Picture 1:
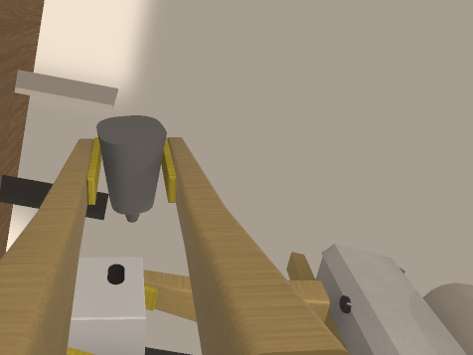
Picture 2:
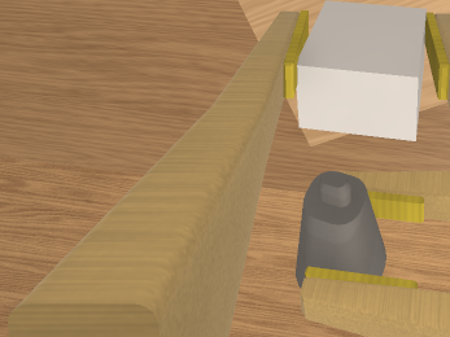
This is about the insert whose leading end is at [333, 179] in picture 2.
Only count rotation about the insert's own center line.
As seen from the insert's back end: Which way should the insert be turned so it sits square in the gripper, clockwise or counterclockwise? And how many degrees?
clockwise, 11°
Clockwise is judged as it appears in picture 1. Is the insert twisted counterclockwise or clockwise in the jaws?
counterclockwise
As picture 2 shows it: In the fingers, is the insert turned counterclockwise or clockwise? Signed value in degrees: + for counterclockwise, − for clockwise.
-11
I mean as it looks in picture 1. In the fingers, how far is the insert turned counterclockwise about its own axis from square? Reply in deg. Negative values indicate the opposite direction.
+11
